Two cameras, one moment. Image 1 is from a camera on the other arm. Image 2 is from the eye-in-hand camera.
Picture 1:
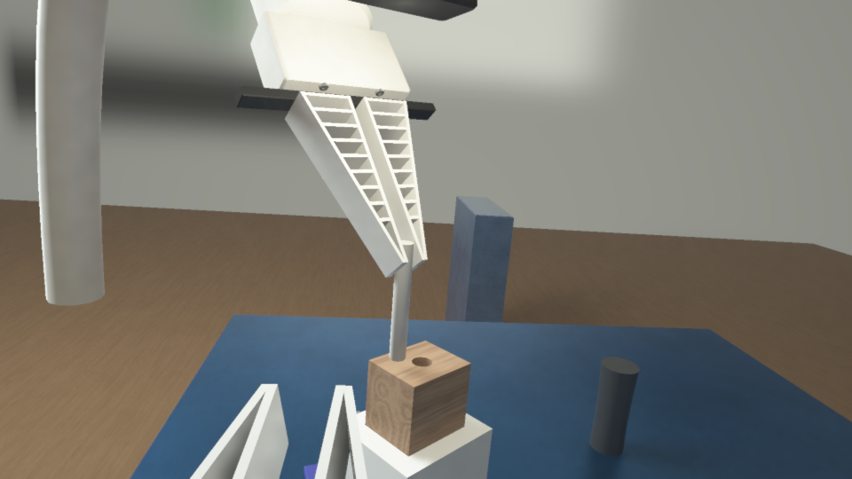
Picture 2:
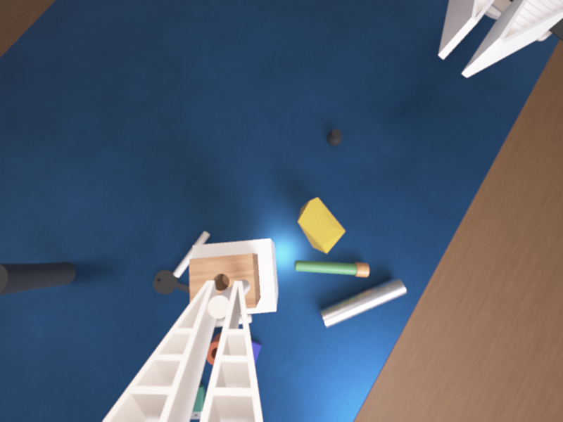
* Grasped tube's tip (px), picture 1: (397, 358)
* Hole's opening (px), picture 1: (422, 361)
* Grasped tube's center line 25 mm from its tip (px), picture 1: (400, 311)
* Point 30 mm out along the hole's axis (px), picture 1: (426, 307)
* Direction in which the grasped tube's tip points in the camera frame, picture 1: [-0.08, 0.97, 0.22]
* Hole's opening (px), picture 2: (221, 282)
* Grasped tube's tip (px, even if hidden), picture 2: (243, 285)
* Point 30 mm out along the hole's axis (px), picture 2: (207, 288)
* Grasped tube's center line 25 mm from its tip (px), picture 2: (236, 292)
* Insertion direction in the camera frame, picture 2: [0.00, 0.17, 0.99]
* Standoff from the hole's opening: 5.2 mm
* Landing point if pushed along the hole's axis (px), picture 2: (244, 284)
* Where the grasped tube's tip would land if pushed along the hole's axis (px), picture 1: (396, 367)

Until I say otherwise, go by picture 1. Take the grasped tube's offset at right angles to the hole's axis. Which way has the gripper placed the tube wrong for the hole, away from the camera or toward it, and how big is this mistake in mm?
Toward the camera, 8.5 mm.

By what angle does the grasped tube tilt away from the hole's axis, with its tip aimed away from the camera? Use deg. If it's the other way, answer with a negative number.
0

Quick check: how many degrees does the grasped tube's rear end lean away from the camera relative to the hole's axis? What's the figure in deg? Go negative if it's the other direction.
0
